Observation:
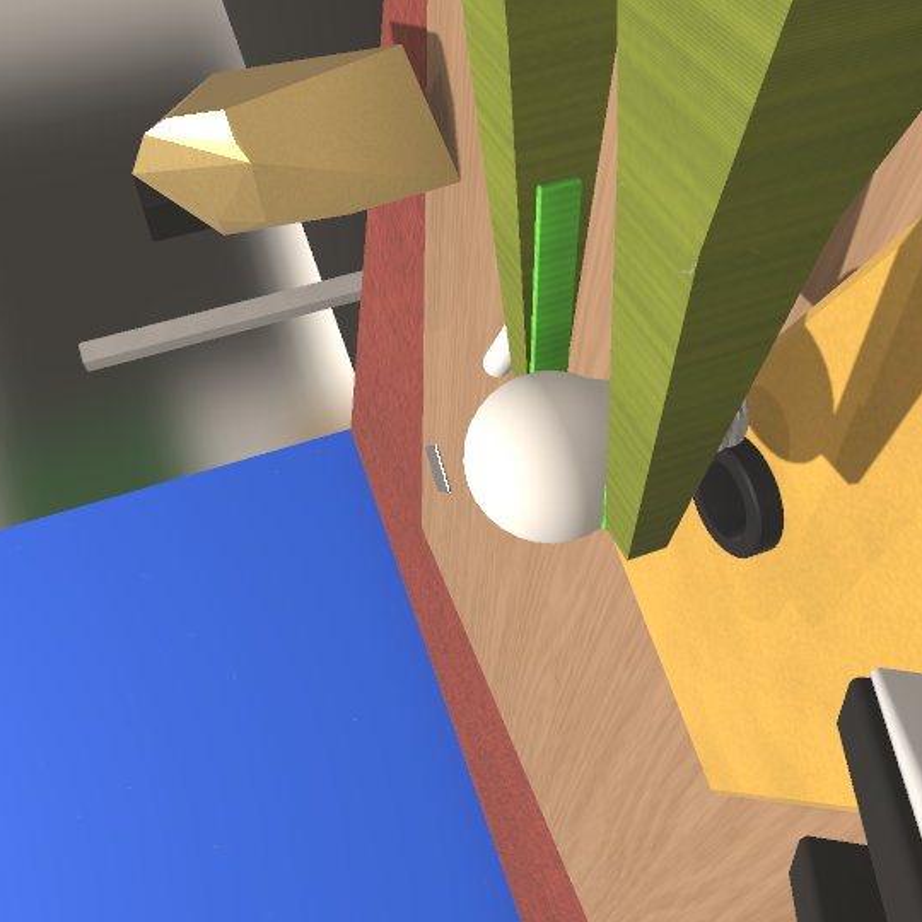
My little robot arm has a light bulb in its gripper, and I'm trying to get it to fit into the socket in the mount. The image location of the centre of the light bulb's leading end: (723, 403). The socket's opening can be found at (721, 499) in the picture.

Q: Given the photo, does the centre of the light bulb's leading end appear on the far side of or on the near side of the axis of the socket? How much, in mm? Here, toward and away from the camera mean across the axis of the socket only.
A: 16 mm to the near side
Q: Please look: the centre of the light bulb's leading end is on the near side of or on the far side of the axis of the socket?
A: near side
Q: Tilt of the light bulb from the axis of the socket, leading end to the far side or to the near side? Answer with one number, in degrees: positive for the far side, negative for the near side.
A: 2
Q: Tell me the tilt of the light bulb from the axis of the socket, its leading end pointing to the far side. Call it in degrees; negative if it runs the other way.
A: 2
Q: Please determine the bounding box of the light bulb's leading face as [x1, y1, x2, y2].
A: [699, 361, 750, 444]
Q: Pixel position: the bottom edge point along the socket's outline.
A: (735, 540)
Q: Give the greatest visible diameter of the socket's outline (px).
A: 86
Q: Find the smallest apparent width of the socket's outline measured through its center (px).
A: 40
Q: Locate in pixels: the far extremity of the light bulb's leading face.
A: (703, 411)
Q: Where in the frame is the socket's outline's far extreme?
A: (702, 503)
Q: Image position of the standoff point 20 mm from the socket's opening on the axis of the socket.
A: (599, 539)
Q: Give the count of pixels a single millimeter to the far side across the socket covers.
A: 3.2
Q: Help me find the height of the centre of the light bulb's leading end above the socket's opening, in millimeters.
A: 3
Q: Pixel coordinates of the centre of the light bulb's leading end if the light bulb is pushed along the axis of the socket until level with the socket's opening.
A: (744, 396)
